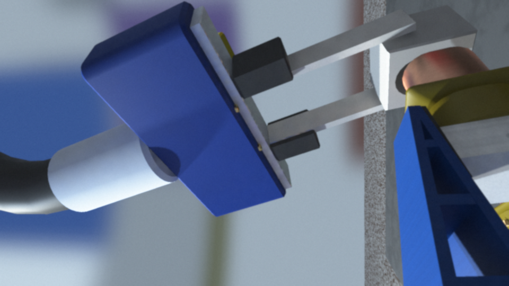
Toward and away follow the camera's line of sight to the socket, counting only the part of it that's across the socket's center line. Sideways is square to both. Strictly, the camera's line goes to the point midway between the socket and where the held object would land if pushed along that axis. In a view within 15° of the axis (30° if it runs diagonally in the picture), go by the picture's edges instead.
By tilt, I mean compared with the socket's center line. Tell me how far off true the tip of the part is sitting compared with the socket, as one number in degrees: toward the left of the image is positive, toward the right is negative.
-3°

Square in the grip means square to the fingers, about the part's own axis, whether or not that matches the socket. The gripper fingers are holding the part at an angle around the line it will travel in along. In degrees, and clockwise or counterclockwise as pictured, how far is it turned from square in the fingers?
15 degrees, counterclockwise

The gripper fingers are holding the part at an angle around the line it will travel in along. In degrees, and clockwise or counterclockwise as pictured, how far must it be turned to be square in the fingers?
15 degrees, clockwise

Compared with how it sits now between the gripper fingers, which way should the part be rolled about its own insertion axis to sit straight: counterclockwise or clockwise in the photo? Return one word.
clockwise

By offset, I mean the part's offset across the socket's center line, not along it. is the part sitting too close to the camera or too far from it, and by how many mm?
too close to the camera, 10.7 mm

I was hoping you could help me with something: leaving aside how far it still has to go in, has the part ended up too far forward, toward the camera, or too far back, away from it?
forward
